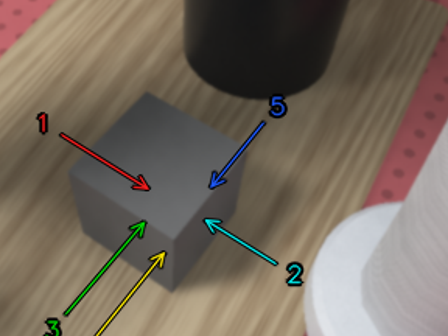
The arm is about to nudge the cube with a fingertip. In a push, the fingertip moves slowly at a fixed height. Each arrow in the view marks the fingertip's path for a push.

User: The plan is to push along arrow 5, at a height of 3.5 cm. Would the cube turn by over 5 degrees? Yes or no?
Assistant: Yes
